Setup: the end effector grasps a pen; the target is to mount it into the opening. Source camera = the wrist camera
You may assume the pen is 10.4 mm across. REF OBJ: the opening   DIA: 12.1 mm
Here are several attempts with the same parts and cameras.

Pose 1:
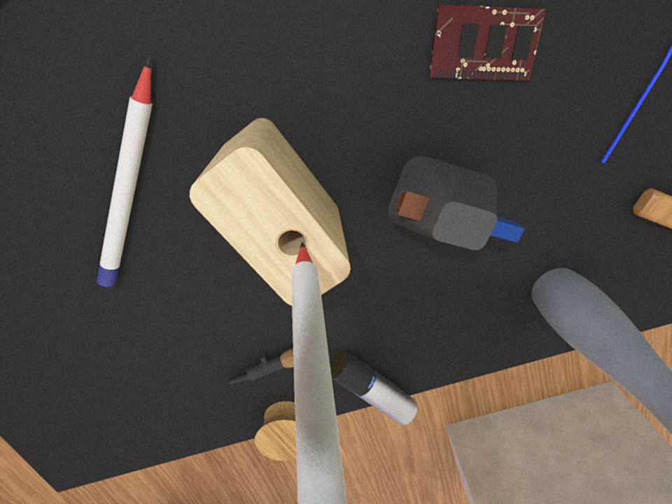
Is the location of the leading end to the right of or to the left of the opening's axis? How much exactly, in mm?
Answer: right, 4.4 mm

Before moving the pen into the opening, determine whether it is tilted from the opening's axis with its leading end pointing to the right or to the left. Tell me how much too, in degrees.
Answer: left, 3°

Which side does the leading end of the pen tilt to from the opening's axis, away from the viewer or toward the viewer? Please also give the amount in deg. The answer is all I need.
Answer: toward, 5°

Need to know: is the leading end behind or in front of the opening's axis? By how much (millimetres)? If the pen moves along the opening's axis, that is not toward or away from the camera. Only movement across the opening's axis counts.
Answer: in front, 0.8 mm

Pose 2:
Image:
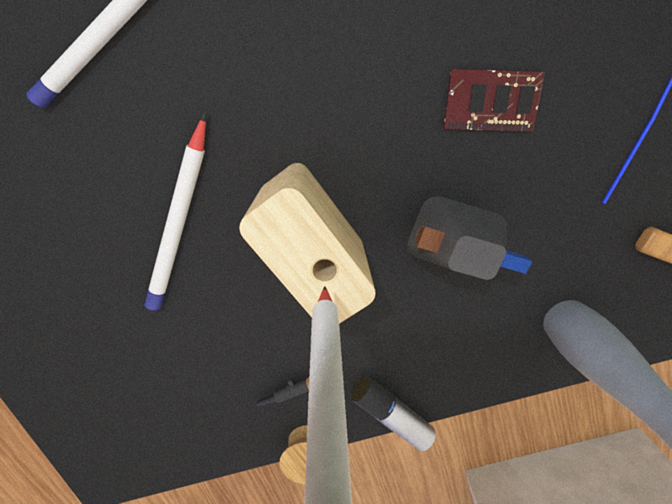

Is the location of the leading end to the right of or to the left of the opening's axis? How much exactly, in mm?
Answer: 0.0 mm

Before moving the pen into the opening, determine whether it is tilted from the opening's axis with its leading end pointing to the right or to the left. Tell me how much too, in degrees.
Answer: 0°

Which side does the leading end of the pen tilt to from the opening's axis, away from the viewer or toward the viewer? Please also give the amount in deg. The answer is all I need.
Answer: 0°

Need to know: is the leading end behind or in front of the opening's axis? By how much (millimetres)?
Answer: 0.0 mm

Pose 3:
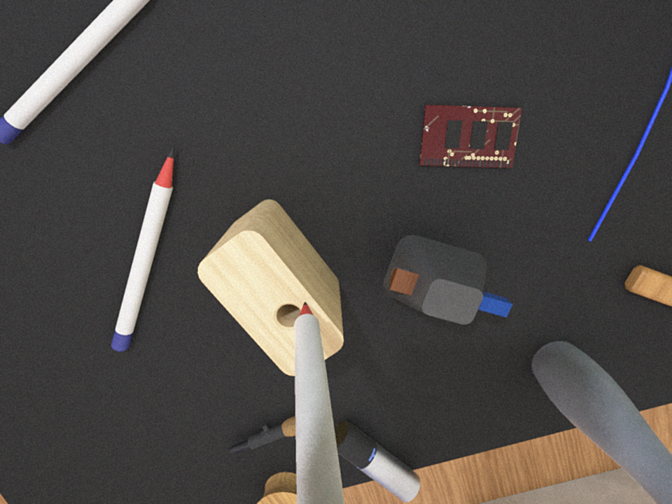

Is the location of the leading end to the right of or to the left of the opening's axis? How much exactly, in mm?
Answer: right, 6.4 mm

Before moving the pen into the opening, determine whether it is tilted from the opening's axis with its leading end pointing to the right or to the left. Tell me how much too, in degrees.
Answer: left, 4°

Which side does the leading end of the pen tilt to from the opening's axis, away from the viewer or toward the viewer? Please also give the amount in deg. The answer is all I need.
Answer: away, 1°

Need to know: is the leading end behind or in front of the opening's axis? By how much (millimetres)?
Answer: in front, 8.3 mm

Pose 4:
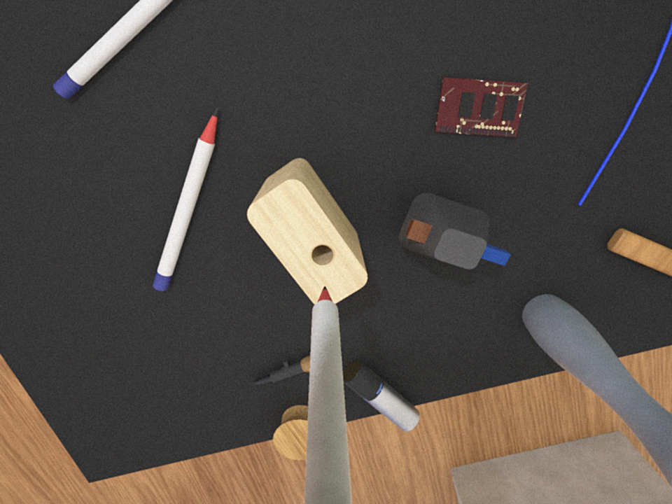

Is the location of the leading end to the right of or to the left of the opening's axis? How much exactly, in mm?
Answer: right, 1.1 mm

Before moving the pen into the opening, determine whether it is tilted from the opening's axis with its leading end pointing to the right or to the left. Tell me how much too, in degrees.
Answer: 0°

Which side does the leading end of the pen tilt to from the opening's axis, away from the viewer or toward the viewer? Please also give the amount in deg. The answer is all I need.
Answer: 0°

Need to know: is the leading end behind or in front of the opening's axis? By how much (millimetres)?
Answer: in front, 1.2 mm

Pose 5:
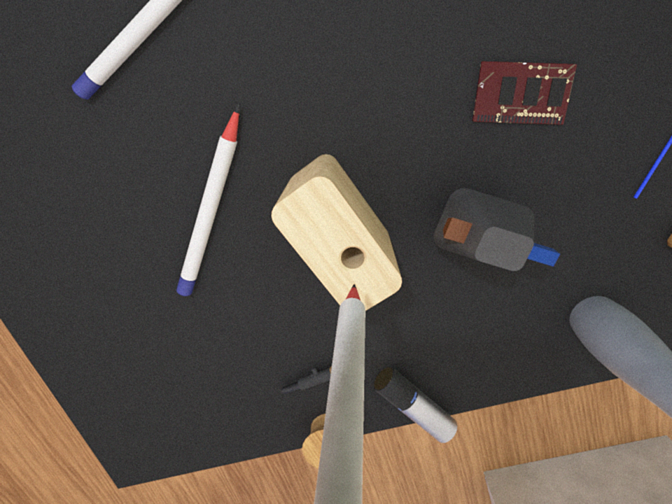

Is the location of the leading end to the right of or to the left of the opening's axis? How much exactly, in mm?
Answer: right, 0.2 mm

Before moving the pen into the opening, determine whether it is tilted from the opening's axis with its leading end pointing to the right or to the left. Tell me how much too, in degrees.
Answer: right, 3°

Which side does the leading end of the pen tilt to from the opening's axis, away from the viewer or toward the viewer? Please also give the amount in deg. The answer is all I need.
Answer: 0°

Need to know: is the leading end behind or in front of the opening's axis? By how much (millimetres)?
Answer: behind, 2.4 mm

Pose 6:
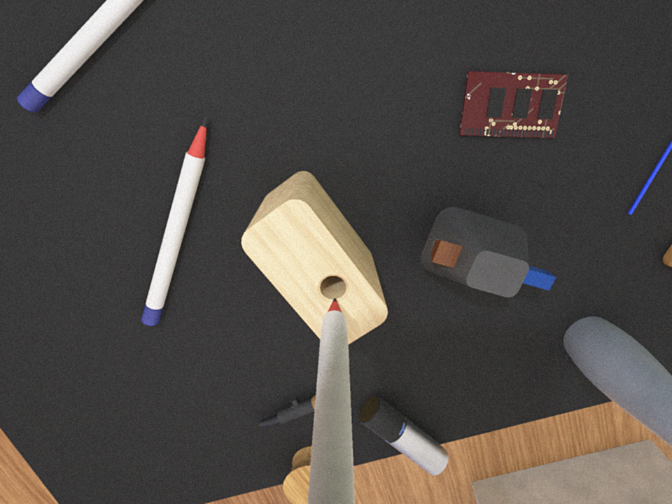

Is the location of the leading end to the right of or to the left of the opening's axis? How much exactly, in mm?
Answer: right, 0.6 mm

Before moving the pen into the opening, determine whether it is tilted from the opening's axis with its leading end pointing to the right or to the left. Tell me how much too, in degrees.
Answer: right, 2°

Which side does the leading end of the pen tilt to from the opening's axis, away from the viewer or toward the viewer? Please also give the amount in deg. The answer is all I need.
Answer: away, 2°

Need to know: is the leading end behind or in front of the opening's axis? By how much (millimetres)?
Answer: behind, 5.0 mm

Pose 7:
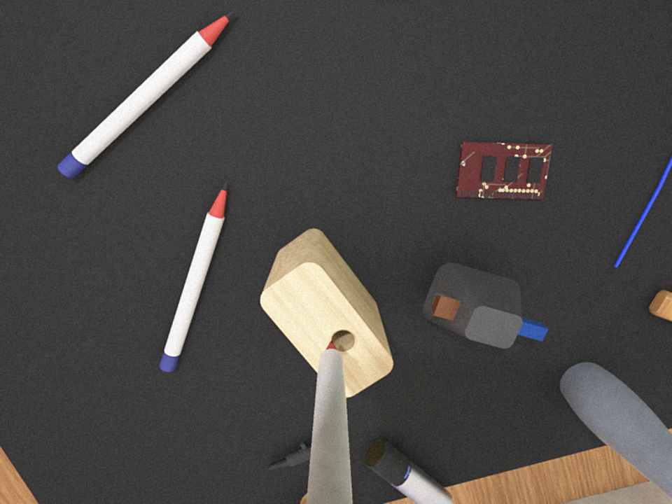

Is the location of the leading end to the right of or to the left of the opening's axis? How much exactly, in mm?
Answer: left, 5.6 mm

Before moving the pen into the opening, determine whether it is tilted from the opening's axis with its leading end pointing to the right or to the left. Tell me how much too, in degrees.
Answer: 0°

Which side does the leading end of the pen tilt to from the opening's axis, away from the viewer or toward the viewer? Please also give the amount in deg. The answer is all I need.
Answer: away, 8°

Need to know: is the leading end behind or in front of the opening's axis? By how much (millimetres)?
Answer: in front, 6.0 mm

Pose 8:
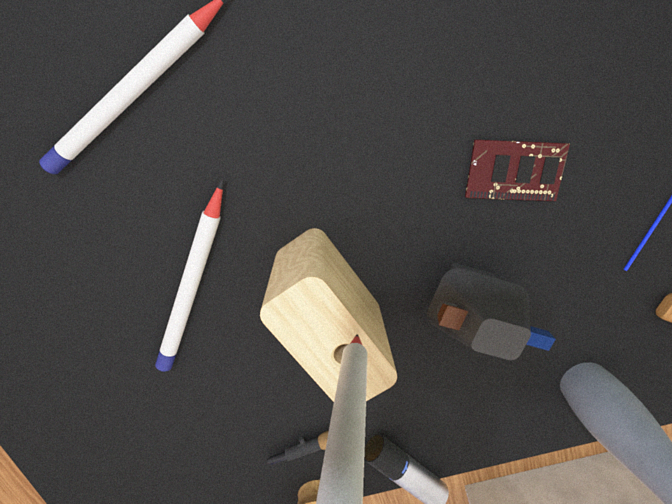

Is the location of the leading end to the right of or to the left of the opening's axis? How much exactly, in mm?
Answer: right, 6.3 mm

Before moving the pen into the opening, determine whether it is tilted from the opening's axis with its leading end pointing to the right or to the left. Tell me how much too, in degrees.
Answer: right, 6°

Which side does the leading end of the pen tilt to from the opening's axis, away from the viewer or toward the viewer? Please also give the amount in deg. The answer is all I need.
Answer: away, 12°

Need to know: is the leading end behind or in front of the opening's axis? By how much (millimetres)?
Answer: in front, 11.5 mm
